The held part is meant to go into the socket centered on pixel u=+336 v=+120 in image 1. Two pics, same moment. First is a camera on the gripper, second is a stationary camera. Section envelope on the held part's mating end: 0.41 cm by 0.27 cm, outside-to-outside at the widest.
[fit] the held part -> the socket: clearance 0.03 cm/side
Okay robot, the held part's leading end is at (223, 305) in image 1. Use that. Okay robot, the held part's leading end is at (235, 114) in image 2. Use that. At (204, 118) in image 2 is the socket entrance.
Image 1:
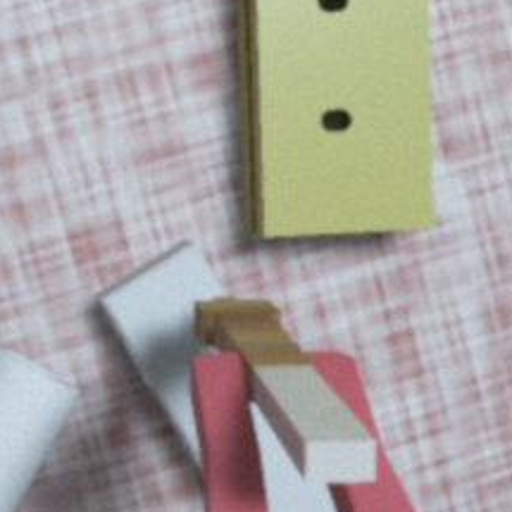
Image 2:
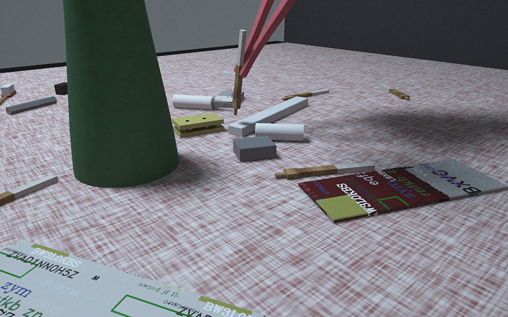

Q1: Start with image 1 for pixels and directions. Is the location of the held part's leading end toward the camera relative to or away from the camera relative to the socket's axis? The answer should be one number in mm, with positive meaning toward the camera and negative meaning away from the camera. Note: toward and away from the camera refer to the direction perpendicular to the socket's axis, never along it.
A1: 12.6
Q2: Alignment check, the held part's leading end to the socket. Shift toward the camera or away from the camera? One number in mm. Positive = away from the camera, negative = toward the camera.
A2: 12.6
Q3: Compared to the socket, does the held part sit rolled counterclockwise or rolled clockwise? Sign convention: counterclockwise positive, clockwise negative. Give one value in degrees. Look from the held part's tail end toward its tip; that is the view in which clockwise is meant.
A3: -1.4
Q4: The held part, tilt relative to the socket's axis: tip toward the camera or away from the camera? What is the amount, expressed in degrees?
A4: away, 4.2°
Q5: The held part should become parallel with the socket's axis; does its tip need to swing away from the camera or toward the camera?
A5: toward
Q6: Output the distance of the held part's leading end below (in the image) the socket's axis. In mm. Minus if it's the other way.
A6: 28.3
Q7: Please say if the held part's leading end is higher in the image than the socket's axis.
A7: no
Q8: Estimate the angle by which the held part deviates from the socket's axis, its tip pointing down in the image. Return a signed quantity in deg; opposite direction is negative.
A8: -5.3
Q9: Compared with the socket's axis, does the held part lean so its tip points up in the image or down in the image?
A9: up
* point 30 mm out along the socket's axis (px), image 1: (408, 117)
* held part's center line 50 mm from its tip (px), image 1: (287, 390)
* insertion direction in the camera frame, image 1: [-0.12, -0.09, 0.99]
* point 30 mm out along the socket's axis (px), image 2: (202, 87)
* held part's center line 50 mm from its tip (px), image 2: (240, 62)
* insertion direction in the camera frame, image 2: [0.00, 0.92, 0.40]
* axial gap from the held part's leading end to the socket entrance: 5.5 mm
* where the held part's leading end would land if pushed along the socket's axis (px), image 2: (235, 120)
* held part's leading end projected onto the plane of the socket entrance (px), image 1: (215, 301)
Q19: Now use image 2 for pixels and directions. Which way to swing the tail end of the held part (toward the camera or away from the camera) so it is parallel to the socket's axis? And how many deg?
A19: away, 3.3°
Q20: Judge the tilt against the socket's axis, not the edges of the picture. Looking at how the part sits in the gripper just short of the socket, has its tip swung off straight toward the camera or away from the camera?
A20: Its tip has swung 3.3° away from the camera.
